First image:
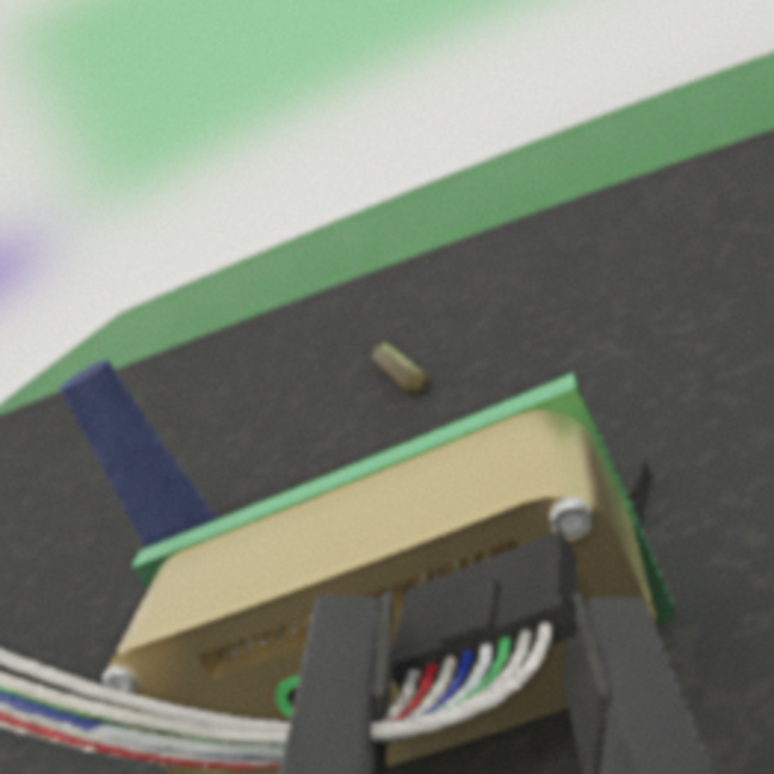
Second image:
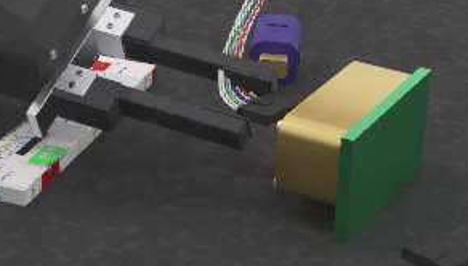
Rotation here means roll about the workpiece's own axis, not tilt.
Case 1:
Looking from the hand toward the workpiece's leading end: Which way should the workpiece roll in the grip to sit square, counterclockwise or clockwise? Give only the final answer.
Clockwise
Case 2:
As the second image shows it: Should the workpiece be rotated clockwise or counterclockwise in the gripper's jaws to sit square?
Counterclockwise
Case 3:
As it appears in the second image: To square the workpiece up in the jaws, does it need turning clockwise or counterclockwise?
Counterclockwise
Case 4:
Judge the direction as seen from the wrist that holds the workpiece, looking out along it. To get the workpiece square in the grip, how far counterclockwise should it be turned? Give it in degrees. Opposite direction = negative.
-32
